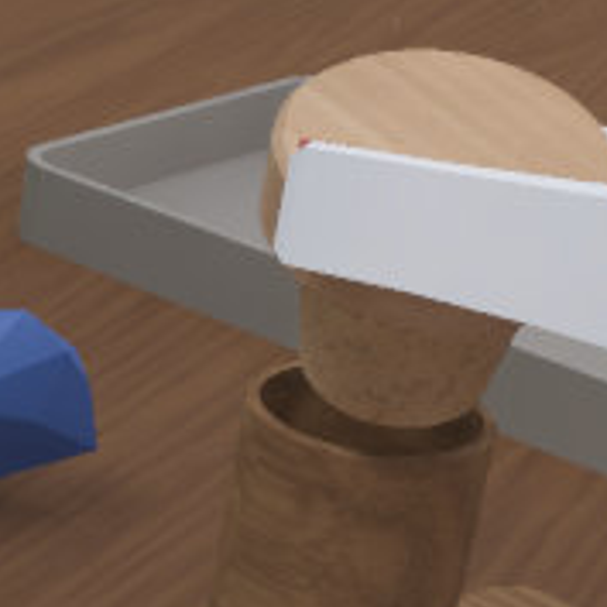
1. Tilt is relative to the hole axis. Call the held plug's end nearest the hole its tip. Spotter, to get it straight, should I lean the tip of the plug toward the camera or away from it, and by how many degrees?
Toward the camera, 18°
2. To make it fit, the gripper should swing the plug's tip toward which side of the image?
Right
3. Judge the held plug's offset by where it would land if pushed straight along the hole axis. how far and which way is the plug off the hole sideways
2 mm right
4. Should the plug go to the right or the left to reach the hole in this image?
The left
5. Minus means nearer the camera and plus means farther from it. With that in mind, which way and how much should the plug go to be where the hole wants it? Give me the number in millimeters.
+7 mm
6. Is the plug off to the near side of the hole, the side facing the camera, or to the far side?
near
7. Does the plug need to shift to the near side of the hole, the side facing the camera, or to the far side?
far
